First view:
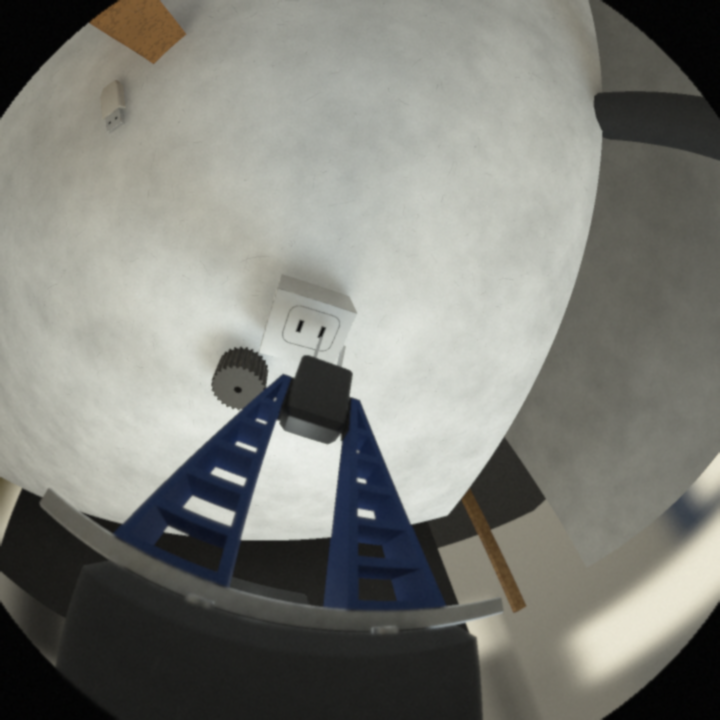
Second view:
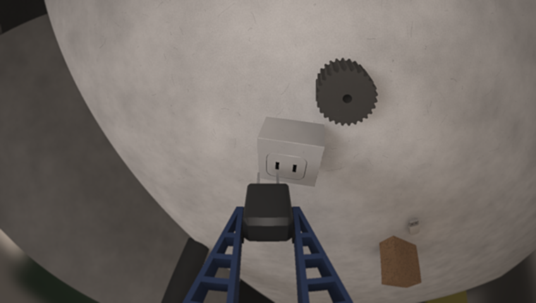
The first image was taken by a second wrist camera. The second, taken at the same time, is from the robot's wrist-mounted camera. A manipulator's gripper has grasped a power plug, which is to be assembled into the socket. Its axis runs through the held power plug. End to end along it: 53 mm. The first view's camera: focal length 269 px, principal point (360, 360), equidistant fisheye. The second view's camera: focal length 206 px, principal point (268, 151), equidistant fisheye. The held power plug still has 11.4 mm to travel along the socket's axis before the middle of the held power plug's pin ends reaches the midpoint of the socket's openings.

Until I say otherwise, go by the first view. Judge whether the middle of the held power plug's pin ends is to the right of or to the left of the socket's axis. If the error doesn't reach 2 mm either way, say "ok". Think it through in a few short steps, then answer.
Tip at (331, 345), socket at (310, 329)
Gap along the axis ≈ 11.4 mm
Pushed straight in, it lands at (329, 335)
Its miss has a component of 17.2 px right
Scale that way ≈ 1.81 px/mm
Offset = 17.2 / 1.81 = 9.5 mm
Final answer: Right
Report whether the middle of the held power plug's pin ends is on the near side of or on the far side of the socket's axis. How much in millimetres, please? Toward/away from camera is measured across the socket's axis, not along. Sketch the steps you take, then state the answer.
The first view: tip at (331, 345), socket at (310, 329)
The second view: tip at (267, 175), socket at (285, 167)
Let g be the gap along the axis, d the offset away from the first view's camera, and s the offset to the right in the first view
s ≈ 9.5 mm
In the first view it looks 9.2 mm out along the axis: 0.45 g + 0.89 d - 0.06 s = 9.2
In the second view it looks 8.4 mm out along the axis: 0.7 g - 0.6 d + 0.38 s = 8.4
Solving: g = 11.3 mm, d = 5.2 mm
Final answer: 5.2 mm to the far side
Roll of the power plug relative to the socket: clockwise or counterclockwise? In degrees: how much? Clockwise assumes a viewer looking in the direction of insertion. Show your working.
Across its tip, its midline runs from (318, 340) to (344, 349)
Matched to the socket, that would run from (318, 340) to (343, 350)
So it's rolled about 2° counterclockwise
Final answer: 2 degrees counterclockwise
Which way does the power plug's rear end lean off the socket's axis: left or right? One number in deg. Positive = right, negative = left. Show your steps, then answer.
Tip at (331, 345)
50 mm back along its center line: (310, 425)
If it were straight, that would be at (346, 412)
The difference has a component of 37.7 px left
At about 2.61 px/mm, that's 37.7 / 2.61 = 14.4 mm
Its rear end leans asin(14.4 / 50) = 17° that way, so its tip points right
Final answer: -17
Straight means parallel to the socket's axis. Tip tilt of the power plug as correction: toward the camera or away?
As correction, the tip should be tilted 8° away from the camera.
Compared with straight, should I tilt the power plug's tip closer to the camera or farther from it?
Farther from the camera.
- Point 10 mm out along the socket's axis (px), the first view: (311, 338)
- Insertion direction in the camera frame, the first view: [-0.20, -0.54, 0.82]
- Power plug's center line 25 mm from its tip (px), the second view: (267, 198)
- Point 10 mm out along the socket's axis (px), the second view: (283, 177)
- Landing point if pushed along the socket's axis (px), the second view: (271, 164)
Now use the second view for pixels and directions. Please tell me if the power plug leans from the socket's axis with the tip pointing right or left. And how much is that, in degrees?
9 degrees left
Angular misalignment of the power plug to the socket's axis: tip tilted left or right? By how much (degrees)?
9 degrees left
